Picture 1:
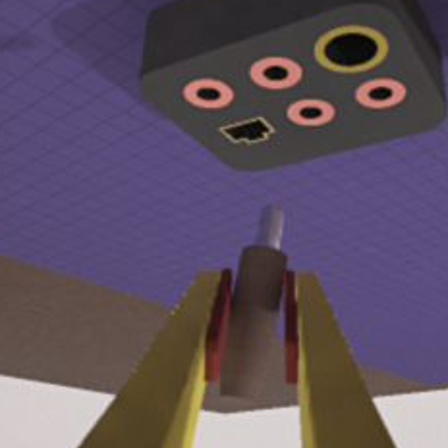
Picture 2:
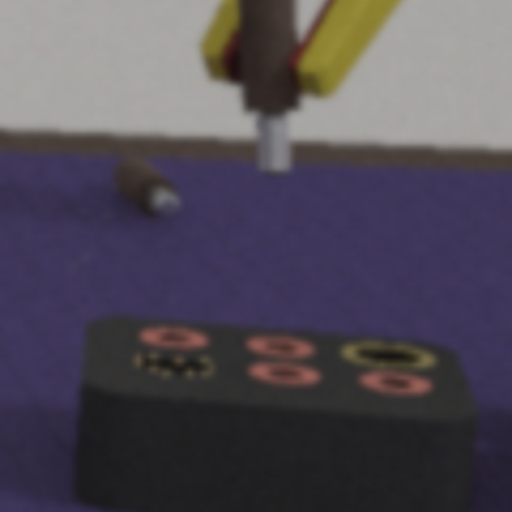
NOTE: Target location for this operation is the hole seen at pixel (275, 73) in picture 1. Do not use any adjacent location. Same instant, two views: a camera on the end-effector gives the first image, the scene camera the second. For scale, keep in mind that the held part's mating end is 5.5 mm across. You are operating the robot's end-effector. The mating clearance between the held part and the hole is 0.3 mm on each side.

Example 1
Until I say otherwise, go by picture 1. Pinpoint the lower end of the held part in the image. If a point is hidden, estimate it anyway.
[273, 210]
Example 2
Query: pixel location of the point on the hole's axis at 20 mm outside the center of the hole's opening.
[274, 146]
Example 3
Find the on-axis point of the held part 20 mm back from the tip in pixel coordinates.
[257, 294]
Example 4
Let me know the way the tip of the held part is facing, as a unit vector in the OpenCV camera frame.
[0.17, -0.86, 0.47]
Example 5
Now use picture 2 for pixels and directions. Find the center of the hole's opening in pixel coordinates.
[280, 347]
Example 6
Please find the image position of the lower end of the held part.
[274, 174]
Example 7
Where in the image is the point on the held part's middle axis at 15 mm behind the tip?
[270, 88]
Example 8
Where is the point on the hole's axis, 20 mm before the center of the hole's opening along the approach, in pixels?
[289, 236]
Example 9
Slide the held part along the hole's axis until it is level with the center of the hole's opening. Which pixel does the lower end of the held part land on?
[261, 354]
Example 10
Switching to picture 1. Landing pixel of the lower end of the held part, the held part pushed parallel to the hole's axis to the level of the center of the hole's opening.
[275, 91]
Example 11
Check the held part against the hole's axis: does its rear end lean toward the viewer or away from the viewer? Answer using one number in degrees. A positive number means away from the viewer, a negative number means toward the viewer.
-2
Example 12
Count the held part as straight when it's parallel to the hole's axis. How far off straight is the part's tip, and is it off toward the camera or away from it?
2°, away from the camera
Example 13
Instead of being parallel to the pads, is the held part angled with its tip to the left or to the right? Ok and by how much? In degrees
9° right
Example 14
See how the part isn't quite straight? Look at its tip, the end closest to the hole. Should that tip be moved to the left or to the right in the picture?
Left
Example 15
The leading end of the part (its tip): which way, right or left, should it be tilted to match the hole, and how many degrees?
Left, 9°
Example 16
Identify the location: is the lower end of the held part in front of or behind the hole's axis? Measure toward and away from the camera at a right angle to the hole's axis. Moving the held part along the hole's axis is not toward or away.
behind
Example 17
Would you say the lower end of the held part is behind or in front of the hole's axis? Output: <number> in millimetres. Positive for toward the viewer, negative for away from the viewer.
-8
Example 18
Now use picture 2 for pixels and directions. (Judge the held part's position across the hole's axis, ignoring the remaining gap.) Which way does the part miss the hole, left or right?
left
